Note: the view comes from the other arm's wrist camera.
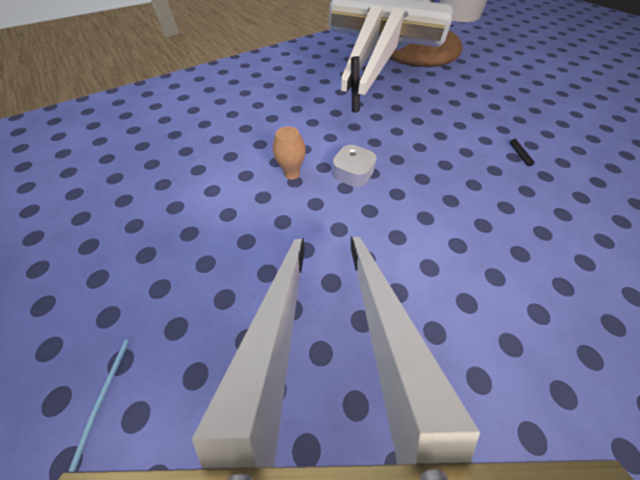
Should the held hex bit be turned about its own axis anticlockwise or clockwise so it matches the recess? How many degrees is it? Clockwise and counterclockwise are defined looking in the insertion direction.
Hard to tell from this view: probably between 45.0° clockwise and 5.0° anticlockwise. I'd look again from closer, or from another side.
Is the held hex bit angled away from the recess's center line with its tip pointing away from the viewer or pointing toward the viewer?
toward
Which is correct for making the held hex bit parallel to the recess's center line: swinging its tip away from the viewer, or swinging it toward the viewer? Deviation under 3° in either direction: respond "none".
away
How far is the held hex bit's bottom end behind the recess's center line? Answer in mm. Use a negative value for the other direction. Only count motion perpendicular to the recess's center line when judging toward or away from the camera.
-0.4
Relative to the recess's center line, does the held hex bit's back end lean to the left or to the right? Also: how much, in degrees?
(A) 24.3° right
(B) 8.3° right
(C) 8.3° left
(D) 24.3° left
C
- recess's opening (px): [352, 152]
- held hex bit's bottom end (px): [355, 111]
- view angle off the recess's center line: 51.7°
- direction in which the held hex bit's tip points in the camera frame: [0.10, 0.72, 0.69]
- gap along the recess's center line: 40.1 mm
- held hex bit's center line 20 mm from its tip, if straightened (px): [359, 85]
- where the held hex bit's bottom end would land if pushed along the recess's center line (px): [350, 153]
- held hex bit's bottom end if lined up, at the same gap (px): [357, 111]
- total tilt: 14.1°
